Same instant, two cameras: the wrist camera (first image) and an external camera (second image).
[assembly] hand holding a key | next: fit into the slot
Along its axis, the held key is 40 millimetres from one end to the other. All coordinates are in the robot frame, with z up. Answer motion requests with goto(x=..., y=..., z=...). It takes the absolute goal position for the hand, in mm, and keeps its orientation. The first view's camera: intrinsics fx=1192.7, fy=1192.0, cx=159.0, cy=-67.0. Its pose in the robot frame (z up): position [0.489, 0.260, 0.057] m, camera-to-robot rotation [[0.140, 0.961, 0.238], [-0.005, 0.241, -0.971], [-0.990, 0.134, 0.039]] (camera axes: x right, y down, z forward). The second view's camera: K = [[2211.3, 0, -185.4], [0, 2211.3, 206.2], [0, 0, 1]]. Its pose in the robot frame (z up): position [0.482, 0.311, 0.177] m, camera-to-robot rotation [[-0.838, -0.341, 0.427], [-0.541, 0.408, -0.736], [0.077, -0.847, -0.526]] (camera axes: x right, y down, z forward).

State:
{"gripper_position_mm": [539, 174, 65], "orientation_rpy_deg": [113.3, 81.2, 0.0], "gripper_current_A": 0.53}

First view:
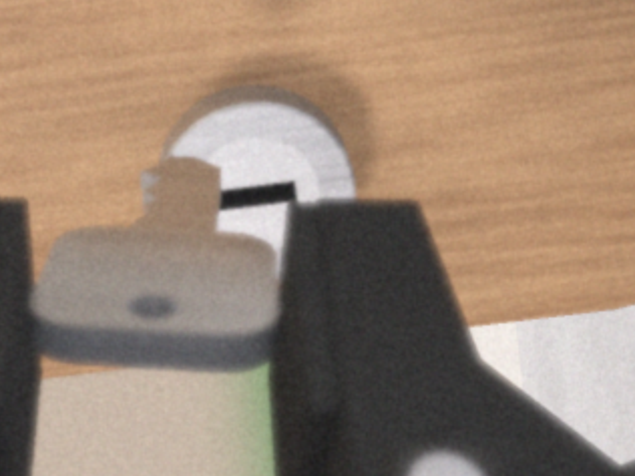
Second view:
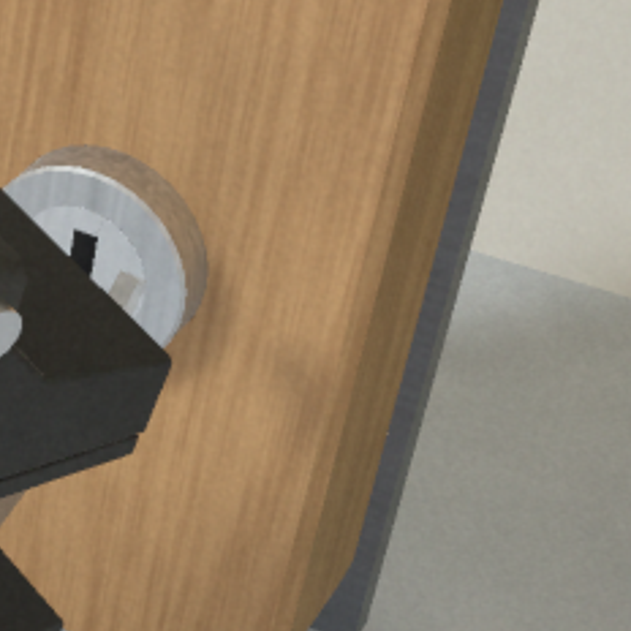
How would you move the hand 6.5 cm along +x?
goto(x=604, y=174, z=65)
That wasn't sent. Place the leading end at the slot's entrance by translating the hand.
goto(x=549, y=164, z=57)
